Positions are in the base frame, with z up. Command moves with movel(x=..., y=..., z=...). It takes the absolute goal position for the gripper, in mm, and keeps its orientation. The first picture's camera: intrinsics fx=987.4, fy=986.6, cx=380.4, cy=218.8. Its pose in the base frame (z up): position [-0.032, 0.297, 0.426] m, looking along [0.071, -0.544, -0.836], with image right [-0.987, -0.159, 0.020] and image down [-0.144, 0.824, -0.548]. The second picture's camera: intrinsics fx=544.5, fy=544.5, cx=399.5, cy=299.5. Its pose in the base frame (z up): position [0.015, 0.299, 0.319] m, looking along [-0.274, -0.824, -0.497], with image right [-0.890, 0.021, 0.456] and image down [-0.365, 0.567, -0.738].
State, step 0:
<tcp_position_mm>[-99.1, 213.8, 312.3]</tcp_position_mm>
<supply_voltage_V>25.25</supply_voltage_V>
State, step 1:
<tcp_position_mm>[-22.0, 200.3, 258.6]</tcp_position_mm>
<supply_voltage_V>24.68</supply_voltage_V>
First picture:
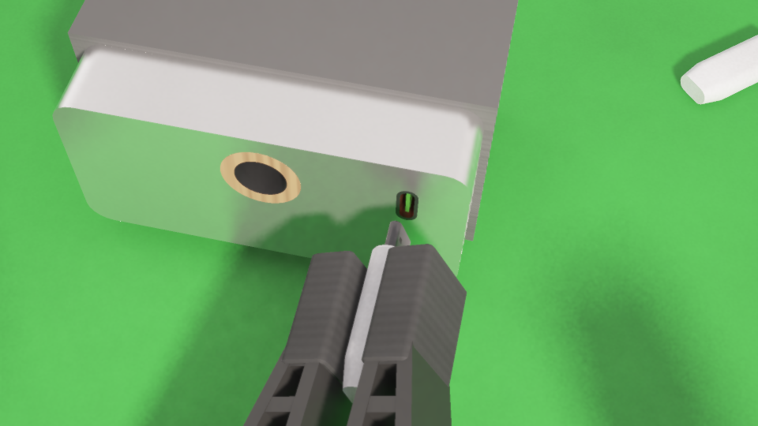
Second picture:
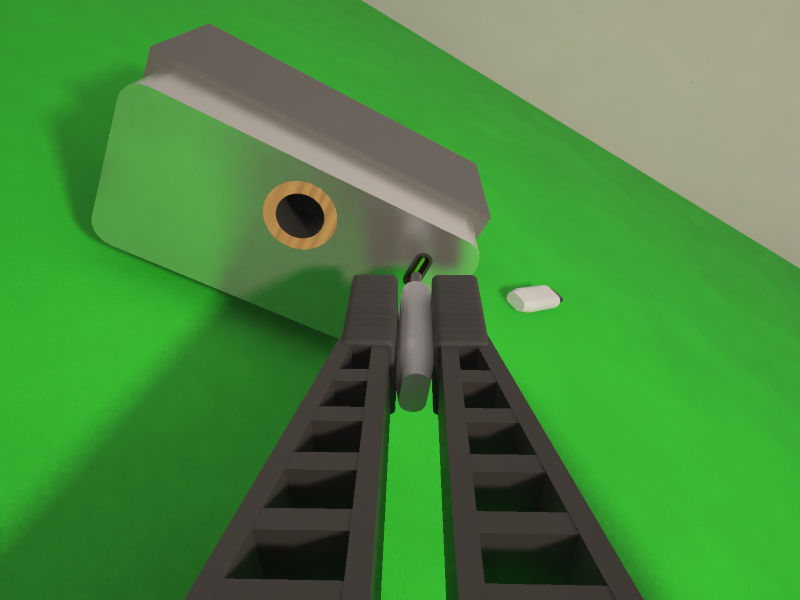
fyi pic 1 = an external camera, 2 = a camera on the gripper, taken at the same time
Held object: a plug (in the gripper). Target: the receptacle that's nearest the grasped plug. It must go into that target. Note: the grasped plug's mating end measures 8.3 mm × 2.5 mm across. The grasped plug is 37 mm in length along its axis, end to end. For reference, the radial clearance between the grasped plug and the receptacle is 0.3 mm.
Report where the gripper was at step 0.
[-99.1, 213.8, 312.3]

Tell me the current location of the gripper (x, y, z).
[-22.0, 200.3, 258.6]
